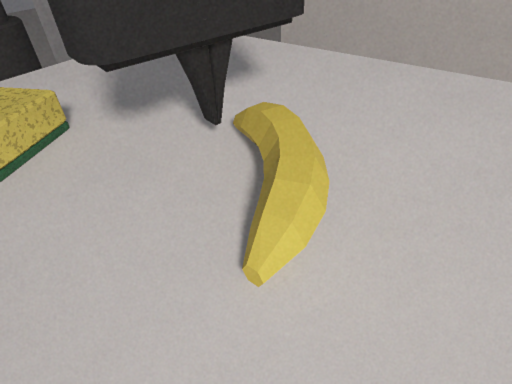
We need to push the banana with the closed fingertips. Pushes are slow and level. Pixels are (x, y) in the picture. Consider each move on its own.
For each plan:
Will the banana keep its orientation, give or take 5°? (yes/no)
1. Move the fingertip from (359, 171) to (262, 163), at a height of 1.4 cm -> no
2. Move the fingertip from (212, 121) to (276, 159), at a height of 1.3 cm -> no
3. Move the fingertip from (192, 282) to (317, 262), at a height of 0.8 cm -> no
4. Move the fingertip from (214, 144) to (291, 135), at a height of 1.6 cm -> no
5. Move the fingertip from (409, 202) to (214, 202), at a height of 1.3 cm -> no
